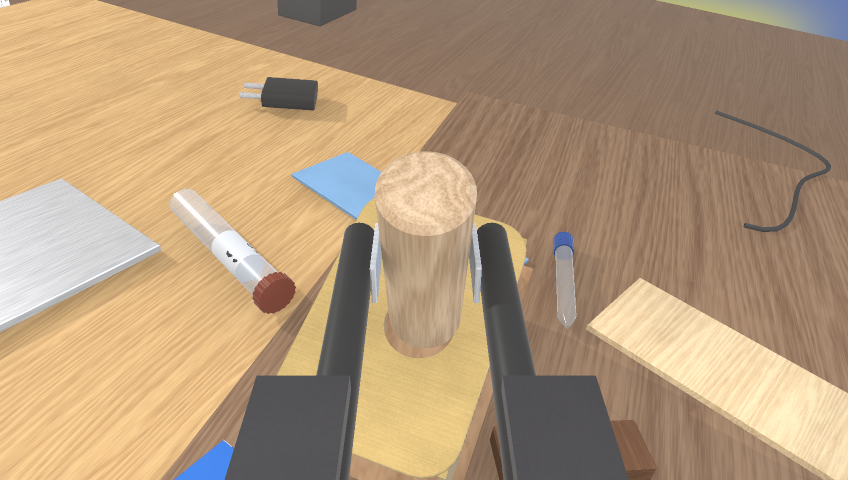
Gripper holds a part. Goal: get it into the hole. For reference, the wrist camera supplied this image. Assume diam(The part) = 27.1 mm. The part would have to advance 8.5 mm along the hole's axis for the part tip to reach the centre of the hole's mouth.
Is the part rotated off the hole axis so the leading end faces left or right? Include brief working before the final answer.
Leading end at x=425, y=316
50 mm back along its center line: x=425, y=251
If it were straight, that would be at x=419, y=247
The difference has a component of 5.8 px right
At about 3.23 px/mm, that's 5.8 / 3.23 = 1.8 mm
Its rear end leans asin(1.8 / 50) = 2° that way, so its leading end points left
=> Left
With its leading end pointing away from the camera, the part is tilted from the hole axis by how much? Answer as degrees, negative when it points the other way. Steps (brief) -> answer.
If it were straight, the part would be seen about 25° from end-on
It's seen about 23° from end-on
Its rear end leans 25 - 23 = 2° toward the camera, so its leading end points away from the camera
=> 2
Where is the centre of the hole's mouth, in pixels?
x=419, y=324
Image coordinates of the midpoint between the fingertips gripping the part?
x=425, y=239
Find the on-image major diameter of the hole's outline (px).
72 px
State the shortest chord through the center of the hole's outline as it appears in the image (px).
65 px
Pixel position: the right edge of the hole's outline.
x=455, y=320
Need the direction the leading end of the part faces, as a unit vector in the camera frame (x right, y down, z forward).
[0.00, 0.50, 0.86]
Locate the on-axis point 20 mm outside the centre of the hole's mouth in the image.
x=416, y=301
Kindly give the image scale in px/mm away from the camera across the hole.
2.3
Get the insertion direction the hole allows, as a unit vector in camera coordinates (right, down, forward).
[0.04, 0.53, 0.85]
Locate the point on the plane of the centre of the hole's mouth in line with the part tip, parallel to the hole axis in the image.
x=425, y=325
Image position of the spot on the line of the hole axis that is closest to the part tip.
x=418, y=314
